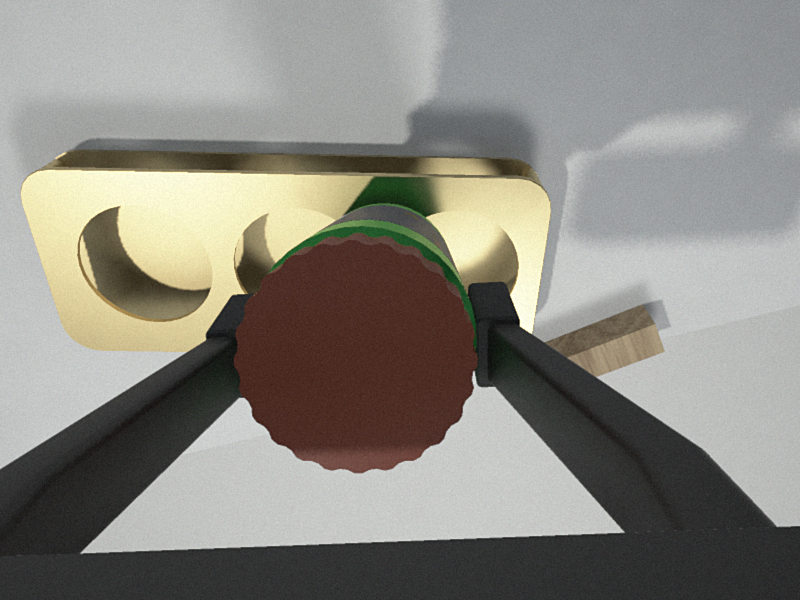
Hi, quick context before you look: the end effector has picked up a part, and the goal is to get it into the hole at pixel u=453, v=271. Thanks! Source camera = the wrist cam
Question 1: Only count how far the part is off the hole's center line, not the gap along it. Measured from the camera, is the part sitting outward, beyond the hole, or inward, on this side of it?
Inward
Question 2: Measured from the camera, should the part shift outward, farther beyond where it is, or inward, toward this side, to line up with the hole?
Outward
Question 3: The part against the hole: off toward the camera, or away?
toward the camera
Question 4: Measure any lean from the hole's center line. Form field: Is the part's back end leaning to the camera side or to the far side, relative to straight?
The back end leans 19° to the camera side.
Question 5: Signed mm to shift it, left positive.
-24.5 mm
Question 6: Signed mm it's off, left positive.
24.5 mm
